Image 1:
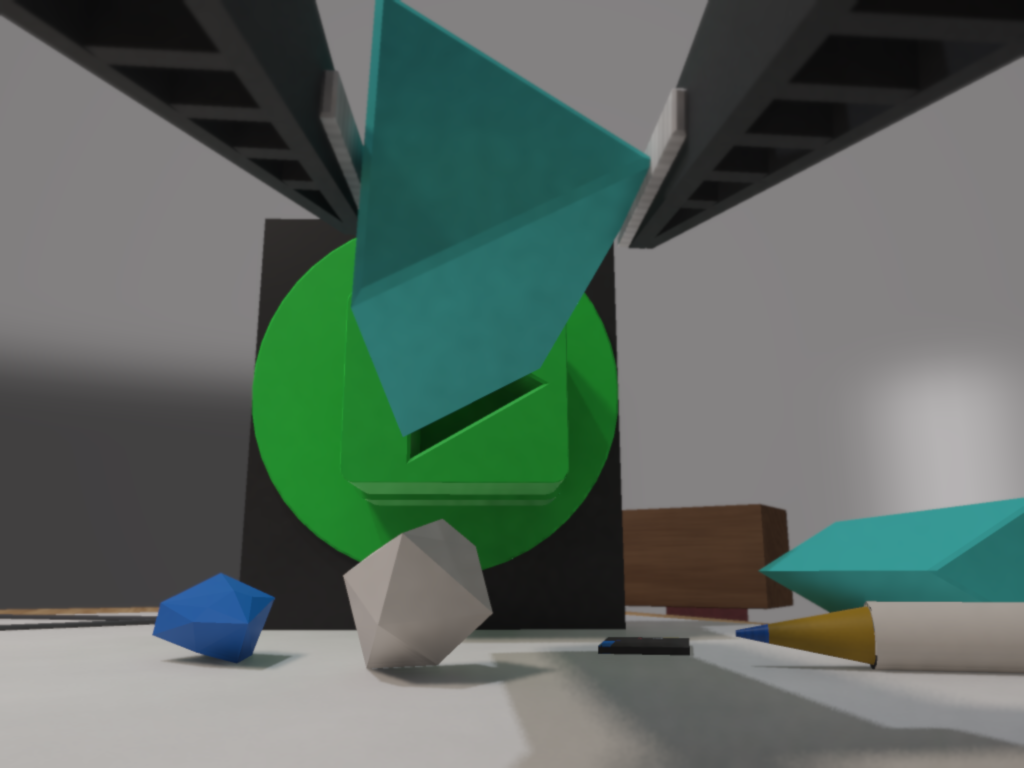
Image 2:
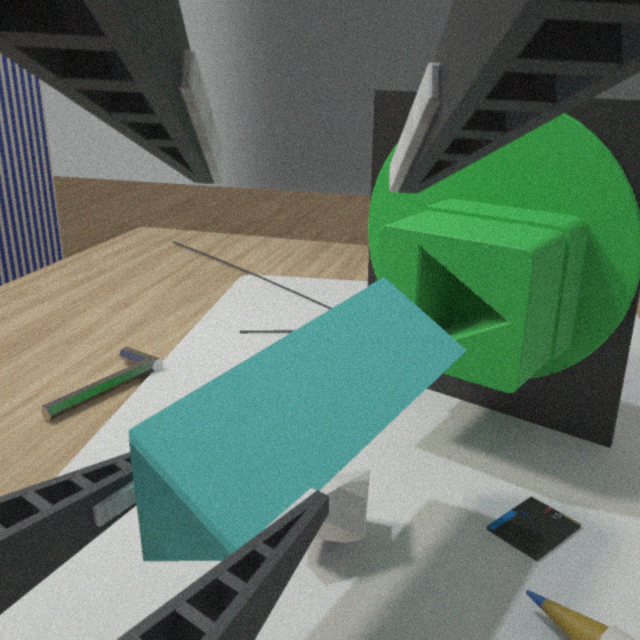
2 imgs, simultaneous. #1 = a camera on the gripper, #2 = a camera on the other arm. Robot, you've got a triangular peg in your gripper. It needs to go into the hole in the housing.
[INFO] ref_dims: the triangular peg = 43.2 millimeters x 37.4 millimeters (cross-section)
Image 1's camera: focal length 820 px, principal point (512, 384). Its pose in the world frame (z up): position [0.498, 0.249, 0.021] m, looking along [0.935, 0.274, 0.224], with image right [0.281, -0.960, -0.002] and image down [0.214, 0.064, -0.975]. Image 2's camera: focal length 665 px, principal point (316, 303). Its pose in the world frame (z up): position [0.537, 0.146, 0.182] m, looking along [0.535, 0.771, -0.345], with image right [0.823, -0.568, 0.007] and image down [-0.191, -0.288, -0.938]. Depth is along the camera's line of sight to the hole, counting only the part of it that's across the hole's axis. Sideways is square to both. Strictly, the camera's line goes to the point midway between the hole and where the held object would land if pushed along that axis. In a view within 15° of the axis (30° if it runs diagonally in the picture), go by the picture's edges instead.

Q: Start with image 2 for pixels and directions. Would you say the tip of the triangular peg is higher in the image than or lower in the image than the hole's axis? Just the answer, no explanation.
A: lower

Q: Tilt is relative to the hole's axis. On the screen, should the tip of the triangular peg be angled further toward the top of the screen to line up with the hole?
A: No

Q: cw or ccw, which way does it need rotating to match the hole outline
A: ccw

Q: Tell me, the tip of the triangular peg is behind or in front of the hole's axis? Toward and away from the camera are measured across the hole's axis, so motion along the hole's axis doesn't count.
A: behind

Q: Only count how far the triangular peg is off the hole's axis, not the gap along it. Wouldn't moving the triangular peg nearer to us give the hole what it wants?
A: Yes

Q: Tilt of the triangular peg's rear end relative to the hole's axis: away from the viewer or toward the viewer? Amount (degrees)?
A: 0.7° toward

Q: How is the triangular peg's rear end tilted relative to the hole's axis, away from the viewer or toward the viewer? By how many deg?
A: 0.7° toward
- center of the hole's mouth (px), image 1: (455, 382)
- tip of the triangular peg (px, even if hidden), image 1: (452, 364)
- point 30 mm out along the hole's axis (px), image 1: (452, 359)
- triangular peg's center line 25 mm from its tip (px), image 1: (453, 343)
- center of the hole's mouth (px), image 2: (445, 307)
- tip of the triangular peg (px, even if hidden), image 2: (409, 332)
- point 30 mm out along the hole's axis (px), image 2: (411, 327)
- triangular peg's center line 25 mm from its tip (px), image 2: (379, 356)
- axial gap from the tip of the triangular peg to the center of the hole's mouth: 0.0313 m
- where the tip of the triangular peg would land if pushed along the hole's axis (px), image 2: (445, 310)
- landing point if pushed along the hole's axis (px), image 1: (456, 388)

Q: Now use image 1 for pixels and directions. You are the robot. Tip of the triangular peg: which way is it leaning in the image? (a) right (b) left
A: b

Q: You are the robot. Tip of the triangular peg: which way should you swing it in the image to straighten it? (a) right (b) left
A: a
